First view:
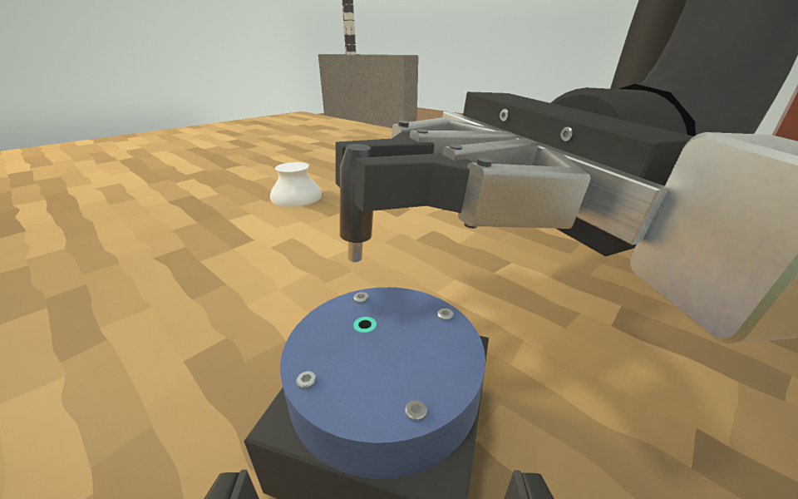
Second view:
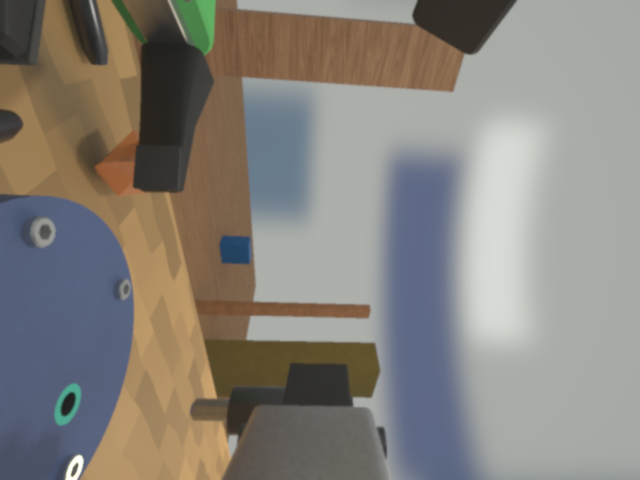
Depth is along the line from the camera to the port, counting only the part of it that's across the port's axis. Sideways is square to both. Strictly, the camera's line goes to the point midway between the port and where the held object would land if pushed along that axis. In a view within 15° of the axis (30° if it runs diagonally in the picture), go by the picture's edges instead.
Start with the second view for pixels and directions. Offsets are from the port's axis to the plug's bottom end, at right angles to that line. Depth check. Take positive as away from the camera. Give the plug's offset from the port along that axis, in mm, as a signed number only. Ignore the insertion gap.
+3.0

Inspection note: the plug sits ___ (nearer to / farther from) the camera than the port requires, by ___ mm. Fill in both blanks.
Farther from, 3.0 mm

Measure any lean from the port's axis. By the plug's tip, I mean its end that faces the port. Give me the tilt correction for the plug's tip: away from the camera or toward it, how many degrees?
Toward the camera, 5.5°

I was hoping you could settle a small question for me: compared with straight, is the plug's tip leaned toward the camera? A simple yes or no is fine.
No

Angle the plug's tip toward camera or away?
toward

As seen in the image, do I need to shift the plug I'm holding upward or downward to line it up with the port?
upward
